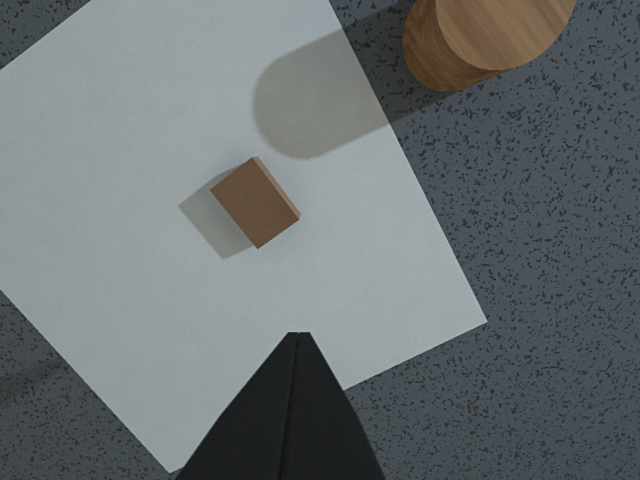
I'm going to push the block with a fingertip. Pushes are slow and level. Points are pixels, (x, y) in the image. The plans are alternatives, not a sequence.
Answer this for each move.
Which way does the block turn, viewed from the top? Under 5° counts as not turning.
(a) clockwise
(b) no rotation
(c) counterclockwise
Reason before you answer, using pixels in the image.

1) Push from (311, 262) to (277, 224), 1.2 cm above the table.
Center of mass: (257, 202)
Looking along the push, its line passes 0.1 cm right of the center of mass.
That leaves almost no lever to turn it.
Answer: b

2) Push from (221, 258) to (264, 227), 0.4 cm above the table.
Center of mass: (257, 202)
Looking along the push, its line passes 1.6 cm right of the center of mass.
Pushing on the right turns it counterclockwise.
Answer: c

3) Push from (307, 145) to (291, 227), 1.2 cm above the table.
Center of mass: (257, 202)
Looking along the push, its line passes 2.4 cm left of the center of mass.
Pushing on the left turns it clockwise.
Answer: a
